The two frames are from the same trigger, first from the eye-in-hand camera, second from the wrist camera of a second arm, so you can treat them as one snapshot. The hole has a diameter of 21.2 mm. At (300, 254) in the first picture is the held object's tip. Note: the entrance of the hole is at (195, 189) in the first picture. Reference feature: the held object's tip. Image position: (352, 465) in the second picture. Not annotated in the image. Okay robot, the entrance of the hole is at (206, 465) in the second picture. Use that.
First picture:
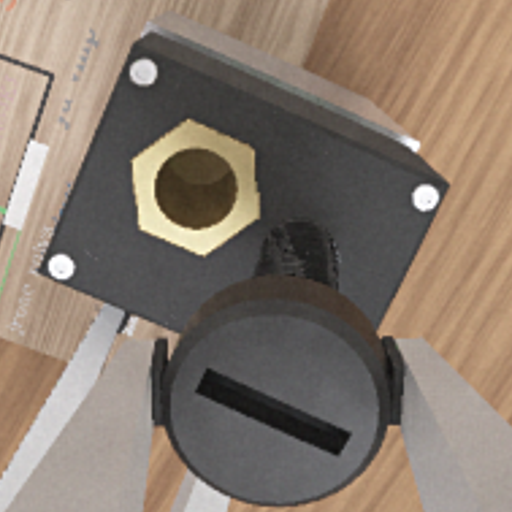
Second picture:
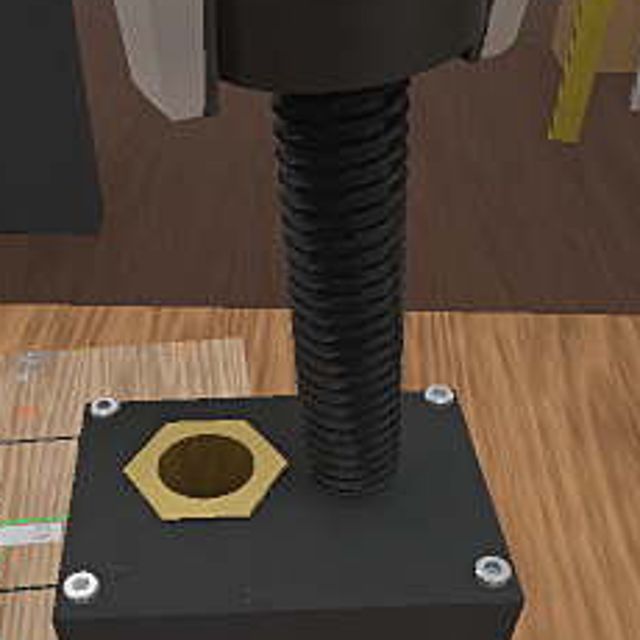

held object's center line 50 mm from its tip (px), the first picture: (289, 320)
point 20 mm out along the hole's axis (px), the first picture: (193, 207)
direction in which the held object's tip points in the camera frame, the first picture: [0.12, -0.21, 0.97]
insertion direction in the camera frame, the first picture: [0.00, -0.21, 0.98]
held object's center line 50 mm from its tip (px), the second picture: (344, 241)
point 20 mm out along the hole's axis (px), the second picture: (199, 387)
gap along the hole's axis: 2.2 mm
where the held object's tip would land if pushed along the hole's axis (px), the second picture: (351, 473)
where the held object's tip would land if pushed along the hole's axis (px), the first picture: (299, 252)
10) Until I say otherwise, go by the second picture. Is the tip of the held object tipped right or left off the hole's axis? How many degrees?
right, 5.9 deg
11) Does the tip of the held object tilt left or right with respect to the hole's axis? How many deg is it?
right, 5.9 deg
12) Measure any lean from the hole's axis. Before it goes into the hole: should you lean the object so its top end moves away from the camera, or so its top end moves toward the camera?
away
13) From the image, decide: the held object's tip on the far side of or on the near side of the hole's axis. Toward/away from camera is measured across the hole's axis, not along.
near side
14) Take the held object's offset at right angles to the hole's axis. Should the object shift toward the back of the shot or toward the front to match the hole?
Toward the back
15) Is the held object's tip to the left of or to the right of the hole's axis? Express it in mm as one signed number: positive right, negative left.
31.0
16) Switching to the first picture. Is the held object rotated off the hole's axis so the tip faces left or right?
right
